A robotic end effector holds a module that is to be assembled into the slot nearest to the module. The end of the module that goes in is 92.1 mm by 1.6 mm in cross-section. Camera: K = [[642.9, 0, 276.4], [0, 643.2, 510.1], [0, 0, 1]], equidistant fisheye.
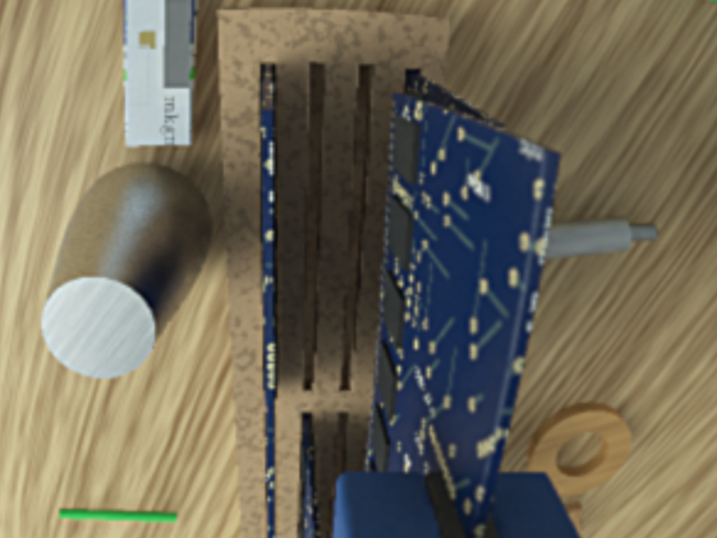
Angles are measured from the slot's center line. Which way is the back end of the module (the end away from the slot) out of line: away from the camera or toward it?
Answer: Toward it

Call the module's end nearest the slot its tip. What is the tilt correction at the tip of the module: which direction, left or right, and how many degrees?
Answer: Right, 2°

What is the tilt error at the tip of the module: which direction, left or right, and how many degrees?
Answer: Left, 2°

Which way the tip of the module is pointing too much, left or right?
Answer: It points too much to the left.
